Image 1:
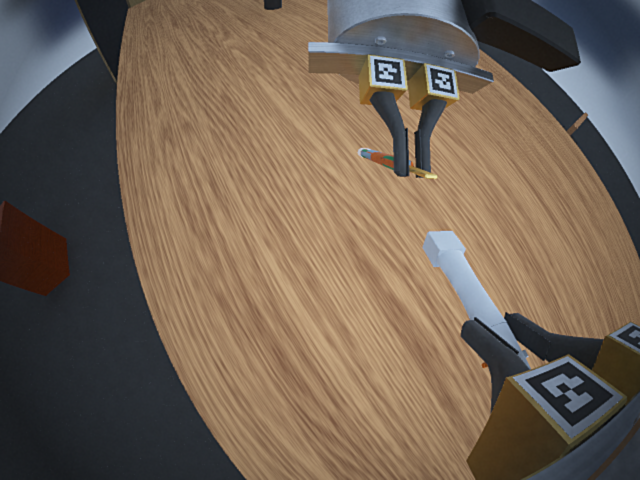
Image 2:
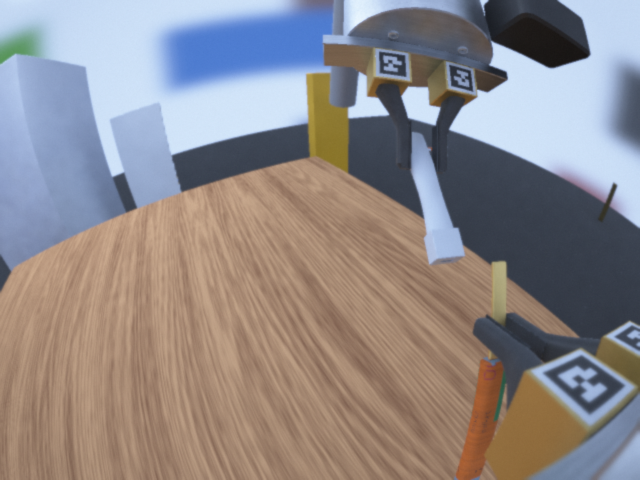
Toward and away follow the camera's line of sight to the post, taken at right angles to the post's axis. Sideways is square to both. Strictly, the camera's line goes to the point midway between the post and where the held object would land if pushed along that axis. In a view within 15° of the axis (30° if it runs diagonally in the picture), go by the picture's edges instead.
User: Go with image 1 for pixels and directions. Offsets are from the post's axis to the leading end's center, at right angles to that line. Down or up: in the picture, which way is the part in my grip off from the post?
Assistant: down
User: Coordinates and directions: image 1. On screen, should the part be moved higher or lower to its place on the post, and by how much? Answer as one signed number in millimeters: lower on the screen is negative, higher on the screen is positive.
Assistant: +20 mm
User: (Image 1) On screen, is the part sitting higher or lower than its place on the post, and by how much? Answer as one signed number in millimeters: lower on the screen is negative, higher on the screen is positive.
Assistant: -20 mm
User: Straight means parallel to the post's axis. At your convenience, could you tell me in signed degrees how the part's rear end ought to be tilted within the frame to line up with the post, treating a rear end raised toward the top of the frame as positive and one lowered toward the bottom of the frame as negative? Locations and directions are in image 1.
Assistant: +12°
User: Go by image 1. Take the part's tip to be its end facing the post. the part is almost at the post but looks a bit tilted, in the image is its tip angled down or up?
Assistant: its tip is angled up.
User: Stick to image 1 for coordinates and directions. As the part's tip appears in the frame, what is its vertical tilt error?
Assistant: Tip tilted up
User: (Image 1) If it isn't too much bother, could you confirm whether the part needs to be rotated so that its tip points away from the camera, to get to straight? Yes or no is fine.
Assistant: Yes
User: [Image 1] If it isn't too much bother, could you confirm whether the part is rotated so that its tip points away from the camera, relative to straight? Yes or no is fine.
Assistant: No
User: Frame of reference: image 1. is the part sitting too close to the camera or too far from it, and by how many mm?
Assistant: too far from the camera, 17 mm
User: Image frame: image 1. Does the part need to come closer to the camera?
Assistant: Yes.
